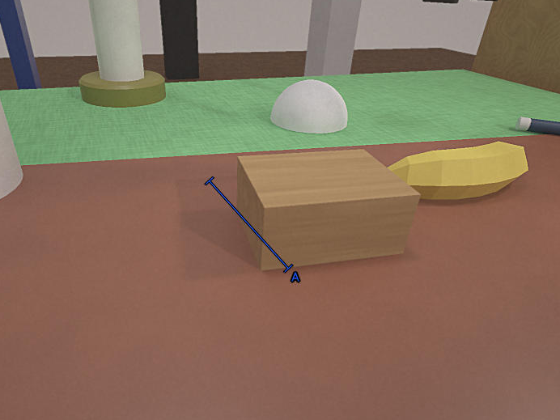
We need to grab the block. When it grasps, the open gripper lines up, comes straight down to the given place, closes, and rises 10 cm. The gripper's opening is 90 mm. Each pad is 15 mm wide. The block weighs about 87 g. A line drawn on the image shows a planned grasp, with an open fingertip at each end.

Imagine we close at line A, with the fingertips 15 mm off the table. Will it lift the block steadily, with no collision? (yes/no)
no
